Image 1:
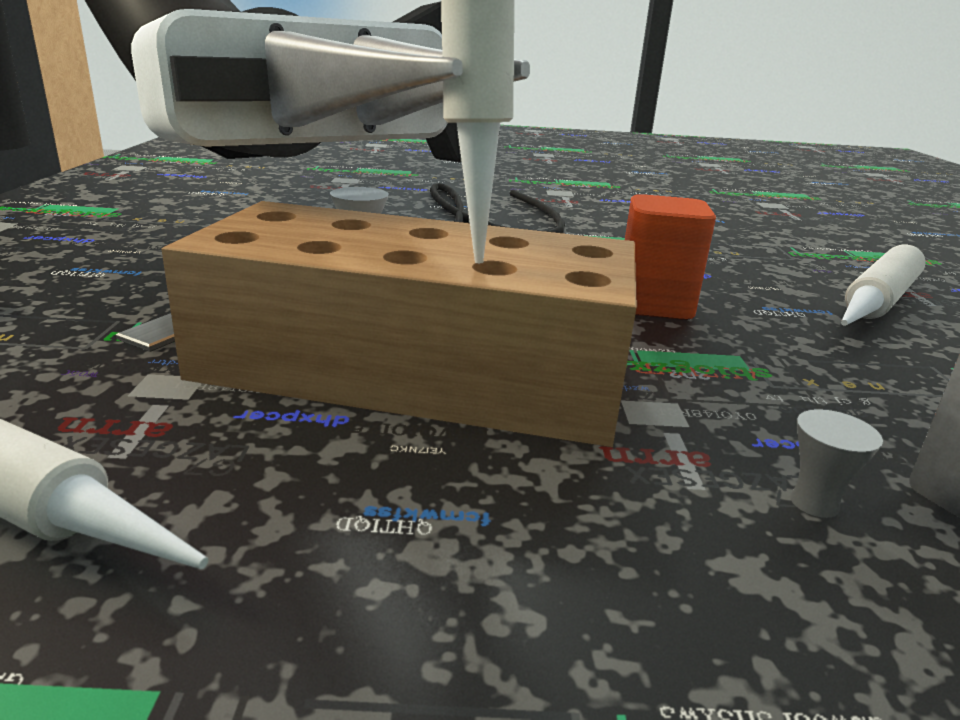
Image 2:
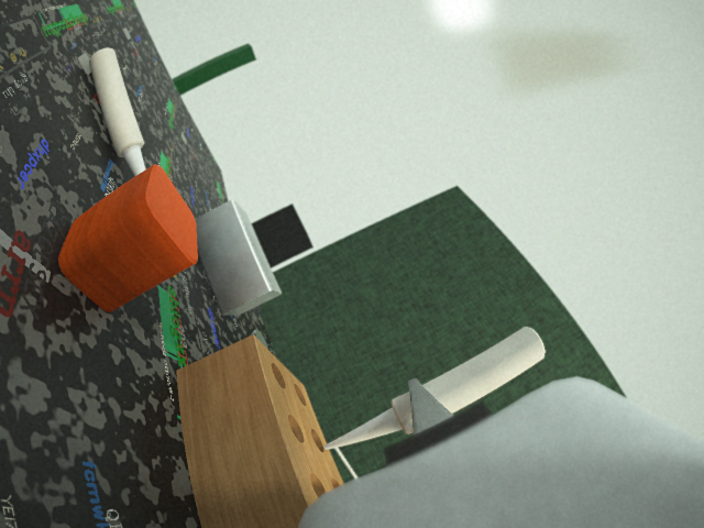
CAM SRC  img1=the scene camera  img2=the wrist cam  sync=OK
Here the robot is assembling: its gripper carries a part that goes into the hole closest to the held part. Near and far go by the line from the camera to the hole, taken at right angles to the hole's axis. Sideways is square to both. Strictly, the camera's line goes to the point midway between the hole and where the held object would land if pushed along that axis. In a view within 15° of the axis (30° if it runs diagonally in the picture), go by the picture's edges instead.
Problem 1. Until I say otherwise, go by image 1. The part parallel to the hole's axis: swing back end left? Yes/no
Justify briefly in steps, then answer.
Leading end at x=479, y=262
50 mm back along its center line: x=478, y=73
If it were straight, that would be at x=490, y=74
The difference has a component of 12.7 px left
At about 3.88 px/mm, that's 12.7 / 3.88 = 3.3 mm
Its back end leans asin(3.3 / 50) = 4° that way, so its leading end points right
So: No

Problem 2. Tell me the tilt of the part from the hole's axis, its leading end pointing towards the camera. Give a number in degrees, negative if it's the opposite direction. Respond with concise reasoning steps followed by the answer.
If it were straight, the part would be seen about 72° from end-on
It's seen about 78° from end-on
Its back end leans 78 - 72 = 6° farther from the camera, so its leading end points closer to the camera
So: 6

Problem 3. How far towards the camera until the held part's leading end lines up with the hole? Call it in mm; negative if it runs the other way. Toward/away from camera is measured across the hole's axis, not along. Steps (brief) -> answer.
Image 1: leading end at x=479, y=262, hole at x=494, y=267
Image 2: leading end at x=325, y=447, hole at x=317, y=440
Let g be the gap along the axis, d the offset away from image 1's camera, and s the offset to the right in image 1
s ≈ -4.6 mm
In image 1 it looks 1.3 mm out along the axis: 0.95 g + 0.32 d = 1.3
In image 2 it looks 1.8 mm out along the axis: 0.97 g - 0.23 d + 0.03 s = 1.8
Solving: g = 1.7 mm, d = -1.1 mm
So: -1.1
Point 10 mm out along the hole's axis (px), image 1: x=497, y=234
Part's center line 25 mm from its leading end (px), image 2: x=372, y=429
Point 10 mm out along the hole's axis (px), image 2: x=336, y=432
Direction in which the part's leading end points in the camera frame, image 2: [-0.90, 0.44, 0.01]
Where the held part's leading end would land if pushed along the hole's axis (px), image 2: x=321, y=449
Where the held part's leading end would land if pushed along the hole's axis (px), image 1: x=478, y=268
